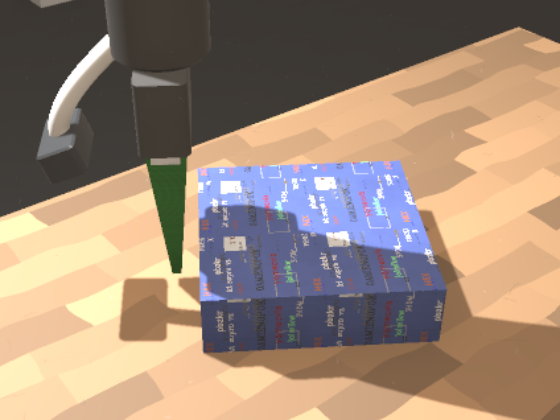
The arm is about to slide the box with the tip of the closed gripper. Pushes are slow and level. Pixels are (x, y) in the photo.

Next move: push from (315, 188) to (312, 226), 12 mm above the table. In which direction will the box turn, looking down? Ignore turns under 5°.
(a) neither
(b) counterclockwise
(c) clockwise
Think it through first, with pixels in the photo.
In the photo, it goes mostly down.
The center of mass is at (309, 248). Projected to the push's height, it's at (309, 261).
The push's line passes through the center of mass.
Pushing down, through the center of mass, slides it with almost no turn.
Answer: a
